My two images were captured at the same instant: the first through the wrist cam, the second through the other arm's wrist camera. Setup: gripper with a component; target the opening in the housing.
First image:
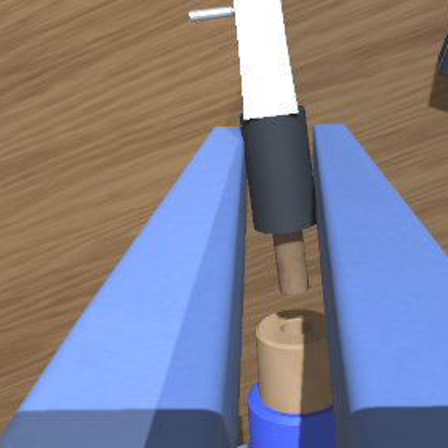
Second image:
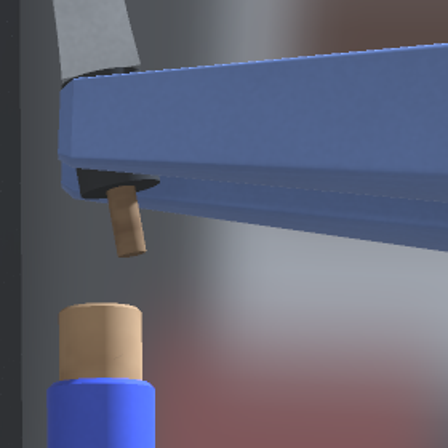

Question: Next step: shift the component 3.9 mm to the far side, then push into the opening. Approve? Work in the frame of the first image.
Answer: No. Tilt the component's back end 5 degrees right and 10 degrees to the near side, pivoting on its leading end. Then make that move, and slide it straight in.
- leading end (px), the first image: [294, 290]
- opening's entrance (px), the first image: [296, 326]
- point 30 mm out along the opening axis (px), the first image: [286, 90]
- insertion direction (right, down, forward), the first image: [0.05, 0.96, 0.27]
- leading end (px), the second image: [132, 254]
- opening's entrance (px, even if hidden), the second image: [100, 310]
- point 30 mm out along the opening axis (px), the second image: [98, 66]
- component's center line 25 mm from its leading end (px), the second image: [95, 48]
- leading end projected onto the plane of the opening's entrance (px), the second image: [132, 310]
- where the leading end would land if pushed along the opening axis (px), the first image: [296, 342]
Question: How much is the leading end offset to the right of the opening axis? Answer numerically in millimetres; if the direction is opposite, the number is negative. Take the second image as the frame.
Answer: +3.9
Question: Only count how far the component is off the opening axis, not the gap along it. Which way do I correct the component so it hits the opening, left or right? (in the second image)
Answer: left
